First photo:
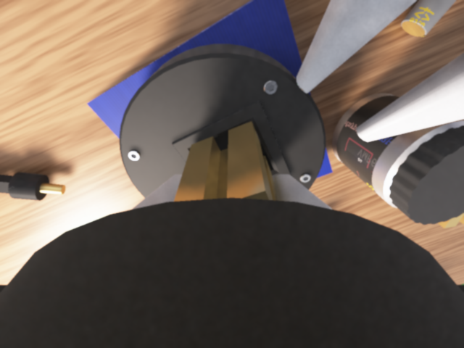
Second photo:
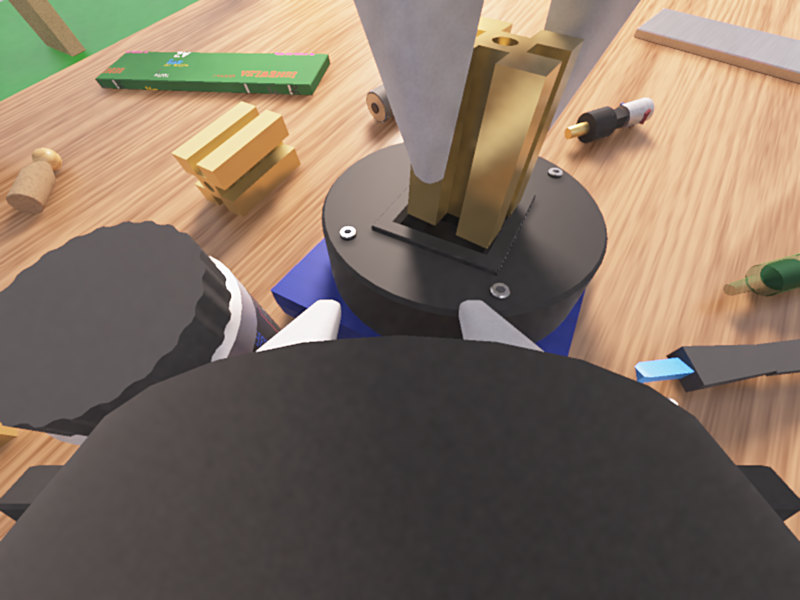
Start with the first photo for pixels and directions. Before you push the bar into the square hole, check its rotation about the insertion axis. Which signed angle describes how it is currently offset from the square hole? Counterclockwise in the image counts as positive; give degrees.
-4°
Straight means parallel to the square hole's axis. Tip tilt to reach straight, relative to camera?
3° toward the camera.
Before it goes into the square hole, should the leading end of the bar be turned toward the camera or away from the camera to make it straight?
toward
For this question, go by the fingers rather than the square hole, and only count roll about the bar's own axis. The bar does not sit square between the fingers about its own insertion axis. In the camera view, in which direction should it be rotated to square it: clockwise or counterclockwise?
Clockwise
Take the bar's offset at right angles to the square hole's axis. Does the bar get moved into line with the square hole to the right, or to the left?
right
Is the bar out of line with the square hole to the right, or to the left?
left
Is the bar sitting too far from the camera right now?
No
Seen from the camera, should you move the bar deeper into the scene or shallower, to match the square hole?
Deeper
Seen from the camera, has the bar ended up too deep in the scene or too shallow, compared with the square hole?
Too shallow
